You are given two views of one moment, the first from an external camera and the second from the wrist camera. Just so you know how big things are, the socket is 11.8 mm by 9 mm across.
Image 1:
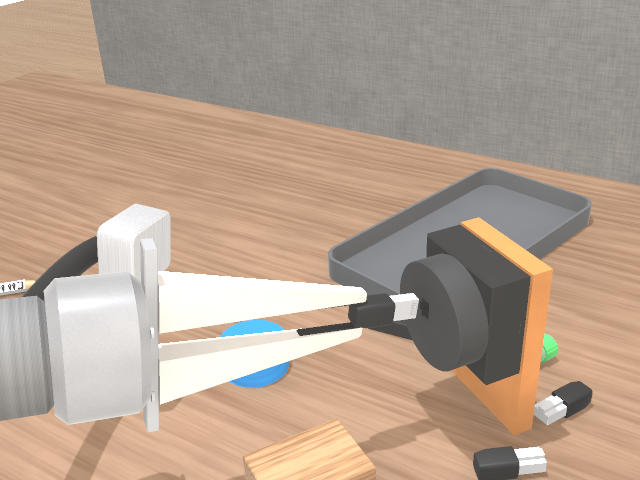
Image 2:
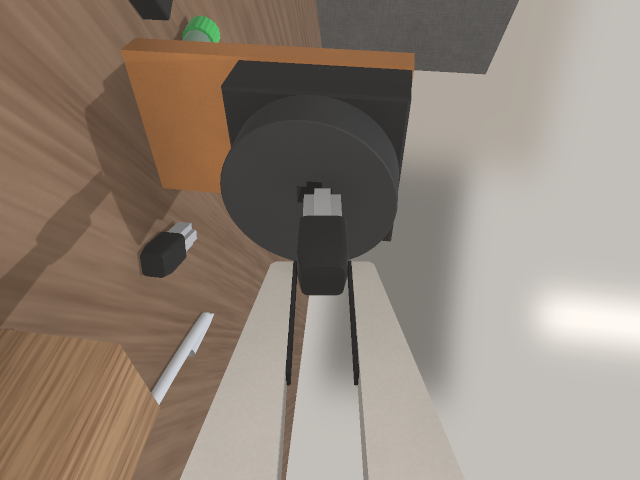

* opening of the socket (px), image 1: [425, 309]
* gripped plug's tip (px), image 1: [414, 305]
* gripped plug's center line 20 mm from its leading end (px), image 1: [380, 309]
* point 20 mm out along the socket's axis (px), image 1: [392, 320]
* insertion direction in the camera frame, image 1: [0.91, -0.24, 0.34]
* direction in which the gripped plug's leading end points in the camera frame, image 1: [0.93, -0.08, 0.36]
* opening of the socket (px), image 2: [314, 195]
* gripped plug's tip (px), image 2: [322, 202]
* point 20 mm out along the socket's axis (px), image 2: [303, 236]
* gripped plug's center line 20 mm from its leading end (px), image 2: [322, 242]
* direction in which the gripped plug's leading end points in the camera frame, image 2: [0.00, -0.65, 0.76]
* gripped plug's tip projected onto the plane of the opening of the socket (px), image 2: [324, 192]
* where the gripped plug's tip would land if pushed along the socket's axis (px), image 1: [423, 302]
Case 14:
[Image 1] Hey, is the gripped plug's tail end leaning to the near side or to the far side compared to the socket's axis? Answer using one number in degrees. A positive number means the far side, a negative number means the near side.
-2
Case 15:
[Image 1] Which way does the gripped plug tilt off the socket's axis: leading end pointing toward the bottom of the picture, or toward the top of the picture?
down
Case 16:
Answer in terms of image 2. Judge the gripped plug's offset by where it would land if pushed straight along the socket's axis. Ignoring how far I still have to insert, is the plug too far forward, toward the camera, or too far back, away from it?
It's too far forward.
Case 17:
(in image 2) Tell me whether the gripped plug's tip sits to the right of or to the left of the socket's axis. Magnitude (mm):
right, 3 mm
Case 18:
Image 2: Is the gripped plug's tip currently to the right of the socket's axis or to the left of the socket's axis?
right
